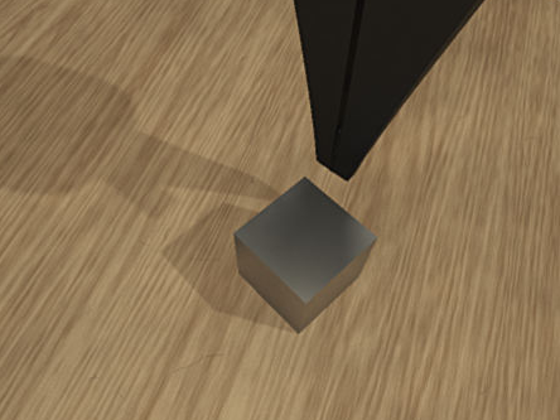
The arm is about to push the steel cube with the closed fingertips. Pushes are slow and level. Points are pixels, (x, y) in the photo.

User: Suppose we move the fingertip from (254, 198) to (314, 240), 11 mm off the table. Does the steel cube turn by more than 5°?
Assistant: Yes.
